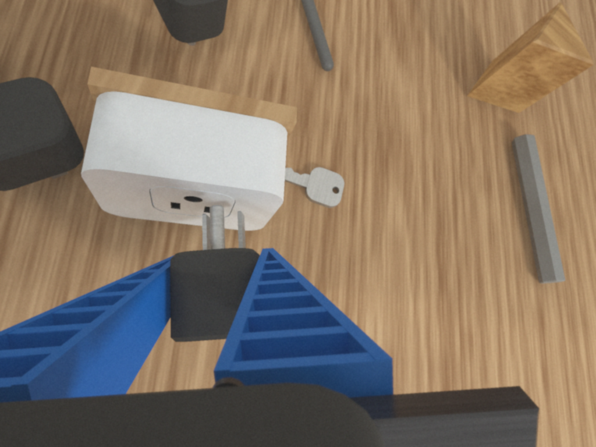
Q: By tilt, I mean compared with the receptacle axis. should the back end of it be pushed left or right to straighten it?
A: left

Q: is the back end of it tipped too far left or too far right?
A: right

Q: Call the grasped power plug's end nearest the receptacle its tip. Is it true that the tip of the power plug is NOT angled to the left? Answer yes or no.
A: no

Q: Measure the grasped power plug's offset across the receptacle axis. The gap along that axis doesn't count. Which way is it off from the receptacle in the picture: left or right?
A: Right

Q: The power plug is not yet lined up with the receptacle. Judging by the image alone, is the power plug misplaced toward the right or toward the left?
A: Toward the right

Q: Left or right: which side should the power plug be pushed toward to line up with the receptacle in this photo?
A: left

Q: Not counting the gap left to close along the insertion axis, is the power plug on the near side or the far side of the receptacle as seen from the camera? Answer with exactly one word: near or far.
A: near

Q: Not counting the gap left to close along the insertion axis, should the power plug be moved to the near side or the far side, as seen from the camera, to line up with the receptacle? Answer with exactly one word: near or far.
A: far

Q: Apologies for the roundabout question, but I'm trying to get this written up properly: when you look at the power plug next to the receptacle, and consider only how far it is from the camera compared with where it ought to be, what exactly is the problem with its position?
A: It's too close to the camera
